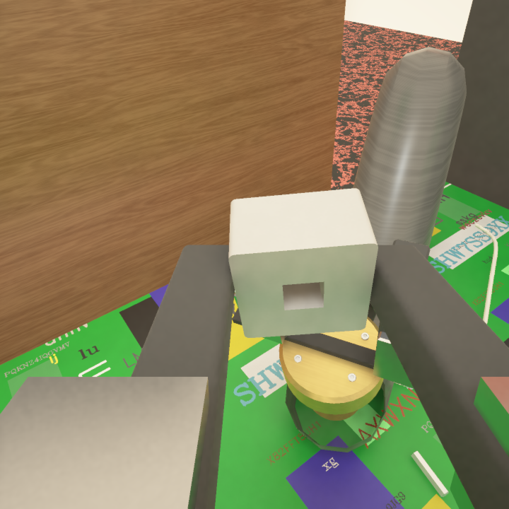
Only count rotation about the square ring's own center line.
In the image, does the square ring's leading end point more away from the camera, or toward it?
Away

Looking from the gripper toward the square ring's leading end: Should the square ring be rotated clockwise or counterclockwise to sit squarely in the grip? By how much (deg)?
Clockwise, 6 degrees

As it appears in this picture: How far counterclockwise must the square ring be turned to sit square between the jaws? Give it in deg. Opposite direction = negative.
-6

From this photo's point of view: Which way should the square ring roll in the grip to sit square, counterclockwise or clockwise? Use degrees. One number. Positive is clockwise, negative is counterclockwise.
6
